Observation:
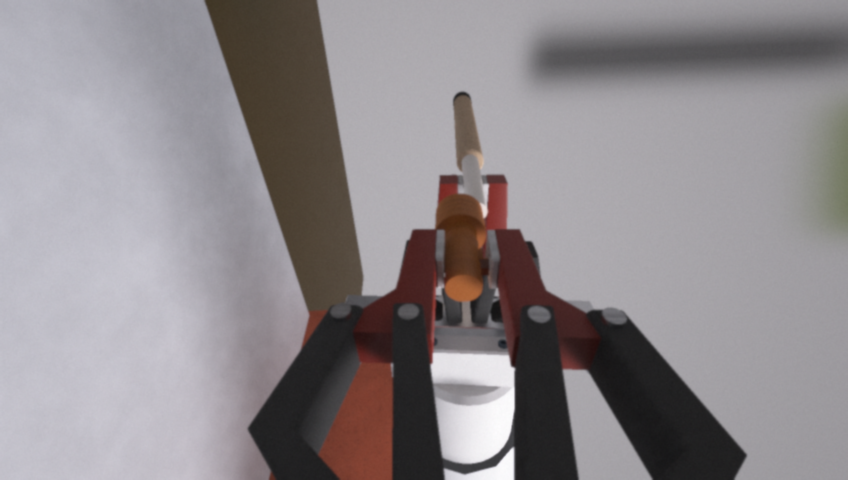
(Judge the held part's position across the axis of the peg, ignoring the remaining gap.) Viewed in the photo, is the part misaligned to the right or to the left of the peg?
Left

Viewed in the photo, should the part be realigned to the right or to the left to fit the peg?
Right

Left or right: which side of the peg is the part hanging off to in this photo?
left
